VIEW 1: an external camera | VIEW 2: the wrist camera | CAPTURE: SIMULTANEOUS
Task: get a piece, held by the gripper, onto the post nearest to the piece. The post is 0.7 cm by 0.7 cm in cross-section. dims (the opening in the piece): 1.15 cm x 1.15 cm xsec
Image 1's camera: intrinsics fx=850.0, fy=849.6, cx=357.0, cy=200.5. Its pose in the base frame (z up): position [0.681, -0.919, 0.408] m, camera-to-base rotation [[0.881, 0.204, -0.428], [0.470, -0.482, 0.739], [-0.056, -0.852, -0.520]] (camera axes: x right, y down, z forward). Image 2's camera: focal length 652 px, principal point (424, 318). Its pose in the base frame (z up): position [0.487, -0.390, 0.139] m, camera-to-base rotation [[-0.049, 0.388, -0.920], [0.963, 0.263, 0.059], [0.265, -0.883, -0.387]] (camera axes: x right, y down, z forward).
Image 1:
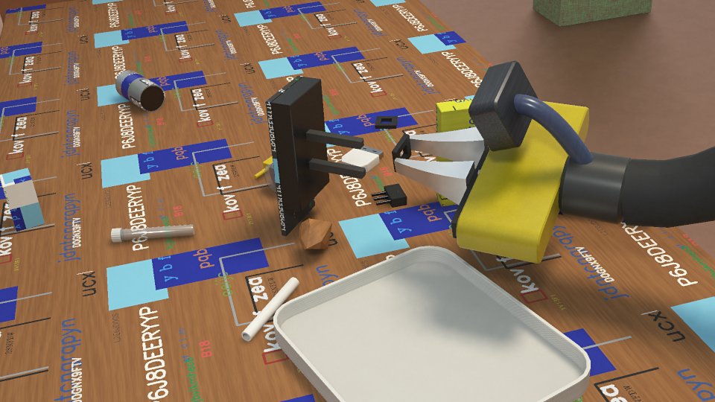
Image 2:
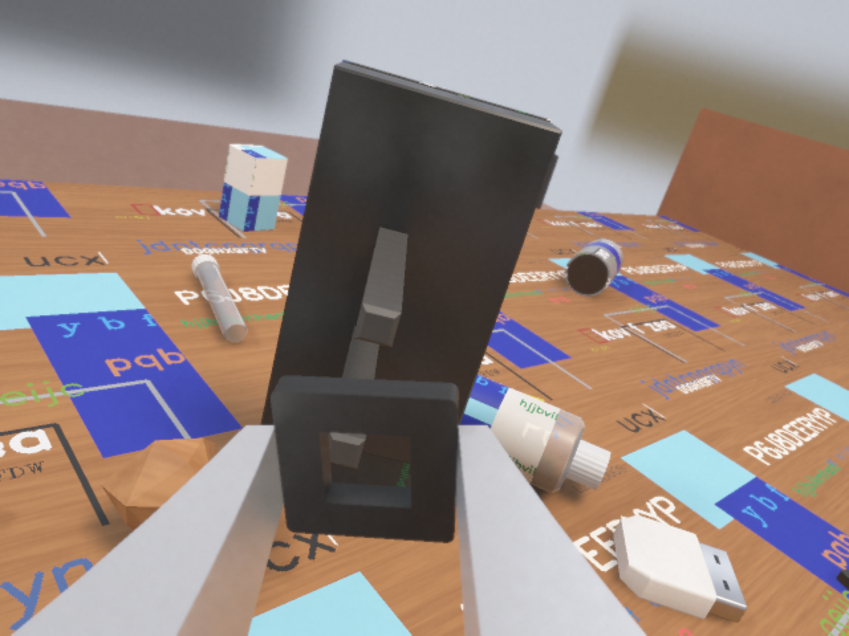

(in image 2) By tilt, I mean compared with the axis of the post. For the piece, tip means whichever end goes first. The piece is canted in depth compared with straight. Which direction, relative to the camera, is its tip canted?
Toward the camera

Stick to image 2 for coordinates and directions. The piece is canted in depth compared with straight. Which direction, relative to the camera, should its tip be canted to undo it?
Away from the camera

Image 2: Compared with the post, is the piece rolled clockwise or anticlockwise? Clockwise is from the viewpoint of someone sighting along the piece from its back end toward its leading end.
Anticlockwise

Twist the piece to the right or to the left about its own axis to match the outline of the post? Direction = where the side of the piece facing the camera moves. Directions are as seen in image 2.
Right

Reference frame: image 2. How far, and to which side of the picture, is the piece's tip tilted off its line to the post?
5° to the right

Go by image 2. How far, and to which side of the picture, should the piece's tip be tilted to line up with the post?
5° to the left

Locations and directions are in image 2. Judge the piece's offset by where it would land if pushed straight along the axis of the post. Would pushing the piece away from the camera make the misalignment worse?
Yes
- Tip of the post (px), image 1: (362, 143)
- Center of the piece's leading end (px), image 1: (399, 152)
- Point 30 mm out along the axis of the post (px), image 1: (397, 149)
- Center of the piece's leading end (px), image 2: (371, 451)
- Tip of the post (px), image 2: (376, 328)
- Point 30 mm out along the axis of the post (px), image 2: (361, 421)
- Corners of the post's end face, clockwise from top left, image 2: (366, 311), (394, 318), (387, 343), (359, 337)
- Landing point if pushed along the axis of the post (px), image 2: (384, 348)
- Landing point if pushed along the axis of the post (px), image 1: (364, 146)
